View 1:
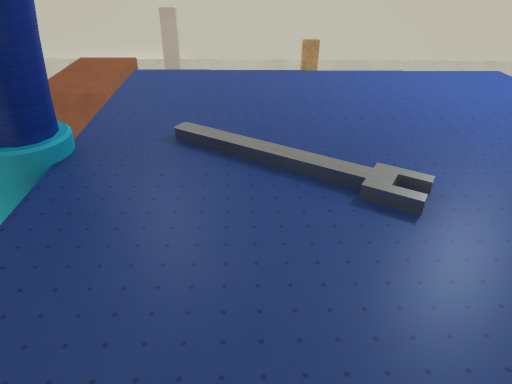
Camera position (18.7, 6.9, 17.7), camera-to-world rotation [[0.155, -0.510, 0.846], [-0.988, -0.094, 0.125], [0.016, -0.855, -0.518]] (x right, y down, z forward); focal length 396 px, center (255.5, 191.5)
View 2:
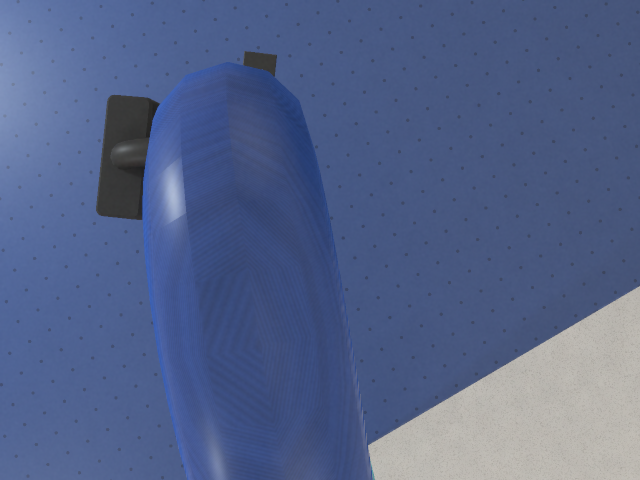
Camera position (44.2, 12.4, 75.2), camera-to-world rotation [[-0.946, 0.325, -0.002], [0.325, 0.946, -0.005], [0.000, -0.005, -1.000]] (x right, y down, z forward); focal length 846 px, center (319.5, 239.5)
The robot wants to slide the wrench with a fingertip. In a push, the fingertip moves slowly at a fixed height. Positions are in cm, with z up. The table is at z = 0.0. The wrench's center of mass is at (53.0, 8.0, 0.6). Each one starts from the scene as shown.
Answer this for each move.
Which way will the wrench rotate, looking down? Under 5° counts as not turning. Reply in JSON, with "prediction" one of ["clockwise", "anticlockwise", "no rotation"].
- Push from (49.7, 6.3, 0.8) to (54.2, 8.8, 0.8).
{"prediction": "no rotation"}
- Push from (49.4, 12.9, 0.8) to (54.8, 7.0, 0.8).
{"prediction": "clockwise"}
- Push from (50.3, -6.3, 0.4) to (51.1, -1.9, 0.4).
{"prediction": "no rotation"}
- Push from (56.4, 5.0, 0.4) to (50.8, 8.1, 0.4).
{"prediction": "clockwise"}
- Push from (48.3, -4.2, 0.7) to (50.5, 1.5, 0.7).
{"prediction": "no rotation"}
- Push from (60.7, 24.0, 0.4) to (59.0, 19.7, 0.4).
{"prediction": "no rotation"}
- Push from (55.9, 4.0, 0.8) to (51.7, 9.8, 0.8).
{"prediction": "no rotation"}
